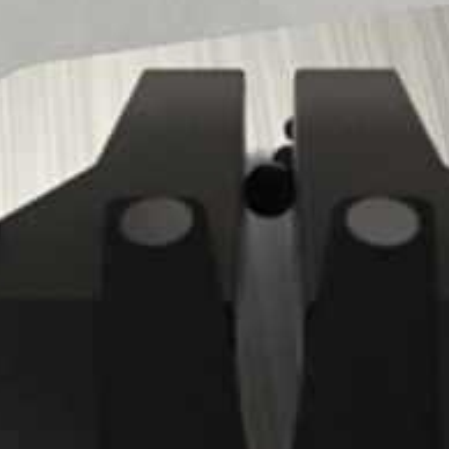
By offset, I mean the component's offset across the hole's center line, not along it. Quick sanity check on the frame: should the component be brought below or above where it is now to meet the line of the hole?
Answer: Above

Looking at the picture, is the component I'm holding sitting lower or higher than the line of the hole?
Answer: lower

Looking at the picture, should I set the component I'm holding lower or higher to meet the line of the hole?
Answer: higher

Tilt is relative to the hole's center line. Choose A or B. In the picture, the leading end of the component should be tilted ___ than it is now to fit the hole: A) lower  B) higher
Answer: A

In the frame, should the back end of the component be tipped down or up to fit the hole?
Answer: up

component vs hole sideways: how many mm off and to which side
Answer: 1.7 mm, left

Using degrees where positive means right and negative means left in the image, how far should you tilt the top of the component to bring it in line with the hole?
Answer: 6°
